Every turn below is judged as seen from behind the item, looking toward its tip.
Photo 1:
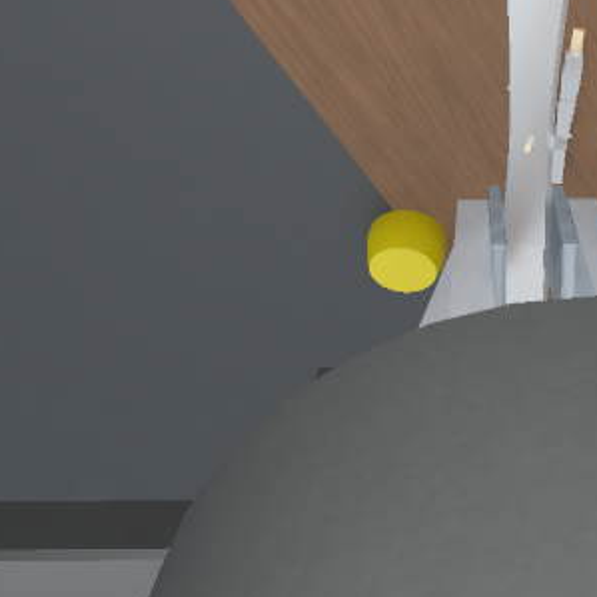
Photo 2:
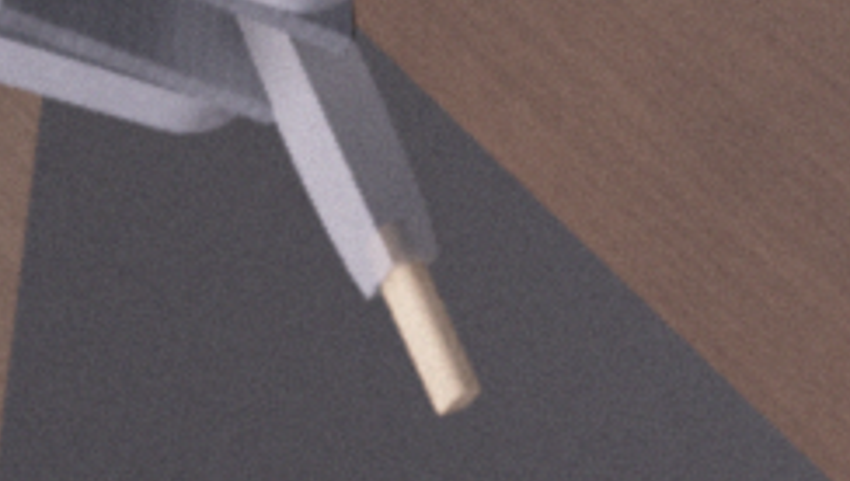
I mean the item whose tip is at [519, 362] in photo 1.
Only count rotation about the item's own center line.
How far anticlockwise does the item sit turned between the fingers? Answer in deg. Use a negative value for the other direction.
-17
